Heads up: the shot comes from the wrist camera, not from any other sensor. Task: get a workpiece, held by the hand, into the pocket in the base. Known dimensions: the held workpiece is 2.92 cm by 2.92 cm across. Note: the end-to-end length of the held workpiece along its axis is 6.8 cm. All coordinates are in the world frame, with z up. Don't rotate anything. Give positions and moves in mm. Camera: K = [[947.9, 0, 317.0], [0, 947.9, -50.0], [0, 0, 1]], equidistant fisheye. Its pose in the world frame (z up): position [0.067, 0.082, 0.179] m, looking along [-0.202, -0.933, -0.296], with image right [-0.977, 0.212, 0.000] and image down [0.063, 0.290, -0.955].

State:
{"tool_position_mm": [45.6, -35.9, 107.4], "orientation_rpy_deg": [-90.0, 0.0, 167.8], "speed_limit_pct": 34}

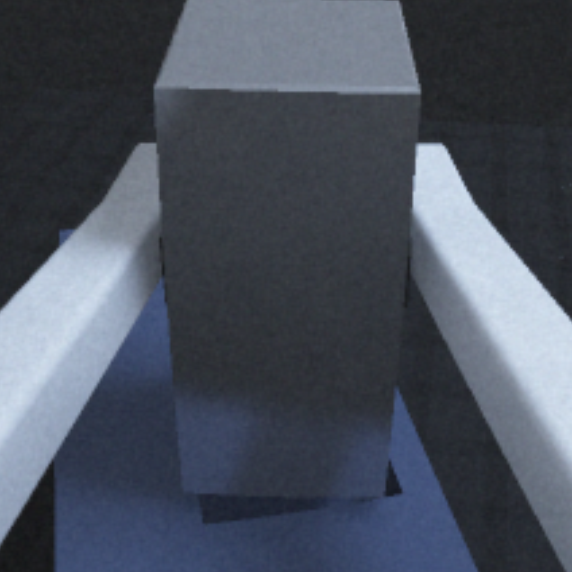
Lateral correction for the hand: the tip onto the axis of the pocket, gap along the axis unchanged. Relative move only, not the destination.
[0.2, 0.3, 0.0]

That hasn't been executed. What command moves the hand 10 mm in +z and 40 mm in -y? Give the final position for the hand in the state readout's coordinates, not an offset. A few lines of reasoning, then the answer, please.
Now at [45.6, -35.9, 107.4]
Move by [0.0, -40.0, 10.0]
x: 45.6 + 0.0 = 45.6
y: -35.9 - 40.0 = -75.9
z: 107.4 + 10.0 = 117.4
Final answer: [45.6, -75.9, 117.4]

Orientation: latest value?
[-90.0, 0.0, 167.8]
